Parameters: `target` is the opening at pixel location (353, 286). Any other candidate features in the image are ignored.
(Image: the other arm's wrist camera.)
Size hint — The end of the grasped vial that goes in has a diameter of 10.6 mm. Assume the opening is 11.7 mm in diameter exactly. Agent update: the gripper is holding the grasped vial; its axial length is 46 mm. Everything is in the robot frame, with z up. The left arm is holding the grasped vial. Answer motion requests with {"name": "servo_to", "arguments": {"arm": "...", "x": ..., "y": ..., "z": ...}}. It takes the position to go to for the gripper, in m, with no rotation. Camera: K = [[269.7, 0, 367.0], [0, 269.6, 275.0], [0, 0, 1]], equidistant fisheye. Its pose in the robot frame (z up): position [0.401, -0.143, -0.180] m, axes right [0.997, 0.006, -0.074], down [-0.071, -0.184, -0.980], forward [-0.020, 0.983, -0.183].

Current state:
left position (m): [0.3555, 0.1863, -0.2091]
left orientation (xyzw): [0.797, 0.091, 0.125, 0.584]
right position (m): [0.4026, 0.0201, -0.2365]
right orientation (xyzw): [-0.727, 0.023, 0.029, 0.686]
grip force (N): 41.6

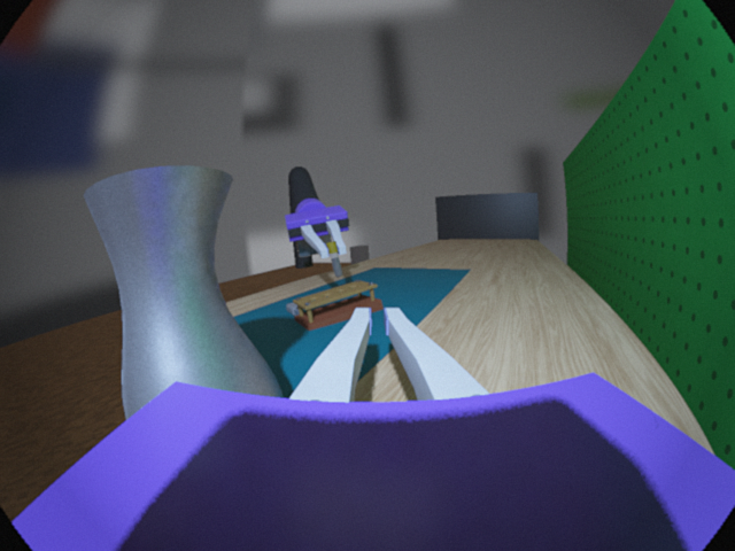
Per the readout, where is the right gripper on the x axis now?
0.4026 m
